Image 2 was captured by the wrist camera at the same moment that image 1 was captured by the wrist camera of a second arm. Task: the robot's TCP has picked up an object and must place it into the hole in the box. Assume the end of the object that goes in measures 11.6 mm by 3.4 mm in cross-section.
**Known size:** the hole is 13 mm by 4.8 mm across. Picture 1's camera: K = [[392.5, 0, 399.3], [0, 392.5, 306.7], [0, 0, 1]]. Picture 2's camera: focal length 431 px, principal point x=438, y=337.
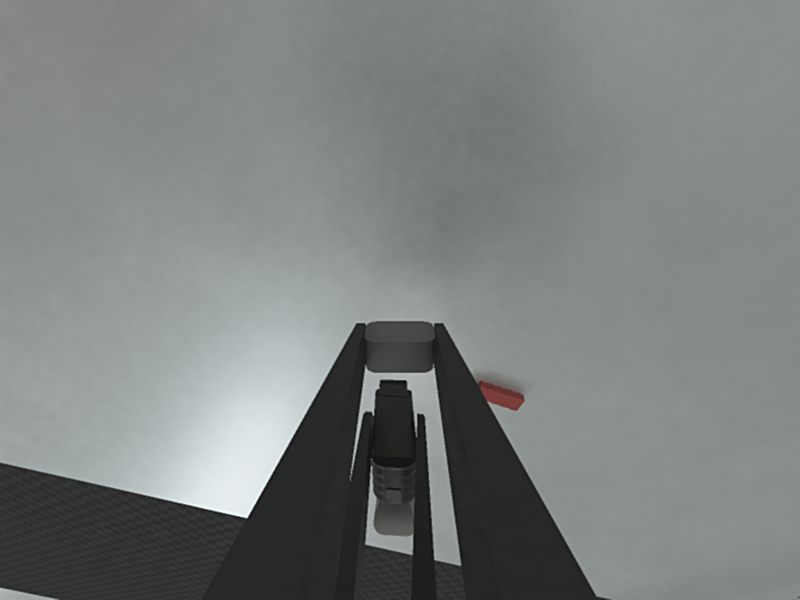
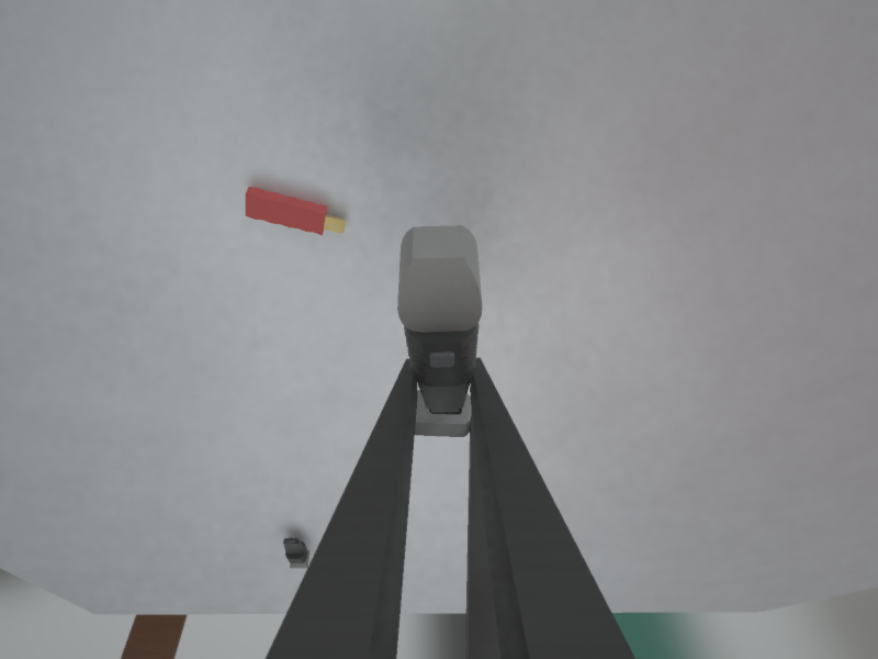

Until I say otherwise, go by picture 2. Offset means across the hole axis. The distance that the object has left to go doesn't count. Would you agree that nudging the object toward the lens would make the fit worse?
Yes
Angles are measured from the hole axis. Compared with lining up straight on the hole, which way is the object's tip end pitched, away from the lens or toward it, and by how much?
Away from the lens, 2°
